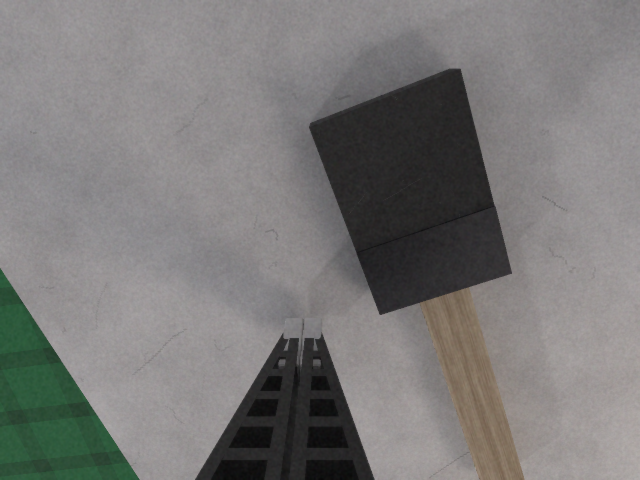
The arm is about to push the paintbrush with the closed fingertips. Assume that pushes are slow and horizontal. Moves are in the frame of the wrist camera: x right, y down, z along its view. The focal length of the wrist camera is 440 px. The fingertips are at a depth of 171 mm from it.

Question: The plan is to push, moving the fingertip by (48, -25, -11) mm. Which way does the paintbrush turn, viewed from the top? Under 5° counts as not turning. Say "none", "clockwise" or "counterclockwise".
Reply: clockwise

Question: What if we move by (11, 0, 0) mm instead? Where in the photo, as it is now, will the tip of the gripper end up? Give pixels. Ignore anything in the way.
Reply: (331, 333)

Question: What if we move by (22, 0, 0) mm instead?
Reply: (360, 333)
